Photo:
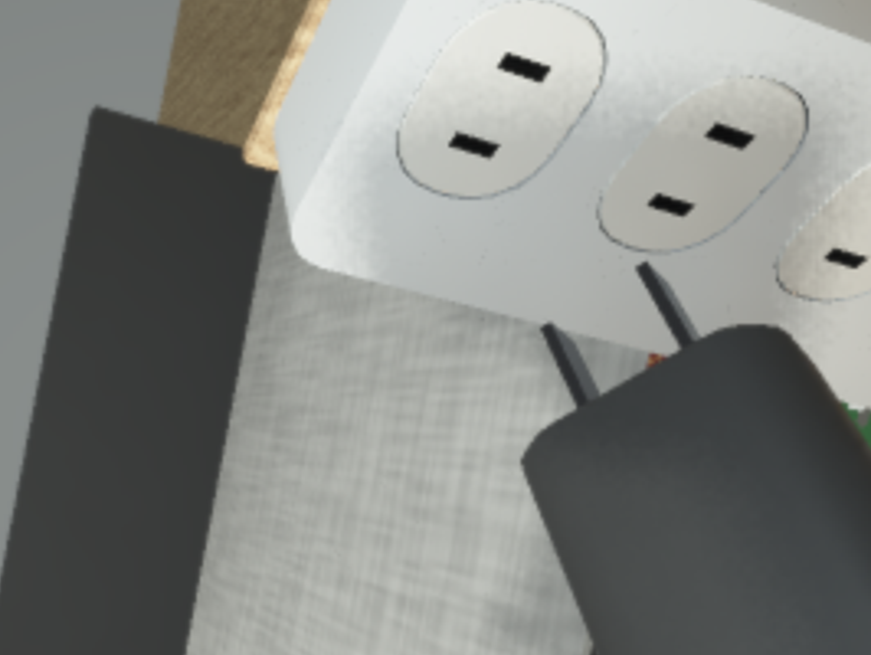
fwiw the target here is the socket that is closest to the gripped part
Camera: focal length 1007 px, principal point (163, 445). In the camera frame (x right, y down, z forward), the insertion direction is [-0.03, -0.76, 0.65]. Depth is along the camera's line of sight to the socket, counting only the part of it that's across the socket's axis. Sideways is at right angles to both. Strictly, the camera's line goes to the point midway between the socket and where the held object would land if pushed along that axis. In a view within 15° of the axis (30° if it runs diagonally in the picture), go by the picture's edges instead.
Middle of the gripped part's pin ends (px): (602, 304)
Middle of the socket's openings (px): (498, 107)
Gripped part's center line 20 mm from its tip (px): (669, 432)
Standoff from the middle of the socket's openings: 34.8 mm
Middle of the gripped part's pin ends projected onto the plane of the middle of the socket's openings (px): (527, 144)
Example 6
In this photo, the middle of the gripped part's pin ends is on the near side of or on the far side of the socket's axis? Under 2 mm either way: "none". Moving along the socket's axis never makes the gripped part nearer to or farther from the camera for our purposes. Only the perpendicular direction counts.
Far side
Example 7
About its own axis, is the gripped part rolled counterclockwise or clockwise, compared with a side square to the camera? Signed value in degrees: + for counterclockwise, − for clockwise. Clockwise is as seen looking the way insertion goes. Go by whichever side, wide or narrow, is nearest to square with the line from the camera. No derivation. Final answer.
11
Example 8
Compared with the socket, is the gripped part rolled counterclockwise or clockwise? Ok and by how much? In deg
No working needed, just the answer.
24 degrees clockwise
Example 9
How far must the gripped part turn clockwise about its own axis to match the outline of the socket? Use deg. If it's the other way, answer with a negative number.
-24
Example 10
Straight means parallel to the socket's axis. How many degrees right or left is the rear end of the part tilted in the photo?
2° right.
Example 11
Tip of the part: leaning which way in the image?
Left
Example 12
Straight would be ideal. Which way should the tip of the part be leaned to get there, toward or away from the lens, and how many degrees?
Away from the lens, 6°
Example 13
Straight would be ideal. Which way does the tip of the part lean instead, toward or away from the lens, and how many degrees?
Toward the lens, 6°
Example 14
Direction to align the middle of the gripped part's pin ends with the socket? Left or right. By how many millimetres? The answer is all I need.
1.5 mm left
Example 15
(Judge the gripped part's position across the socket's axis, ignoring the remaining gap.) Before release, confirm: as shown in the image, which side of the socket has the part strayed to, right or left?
Right
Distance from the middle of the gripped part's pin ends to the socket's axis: 8.3 mm
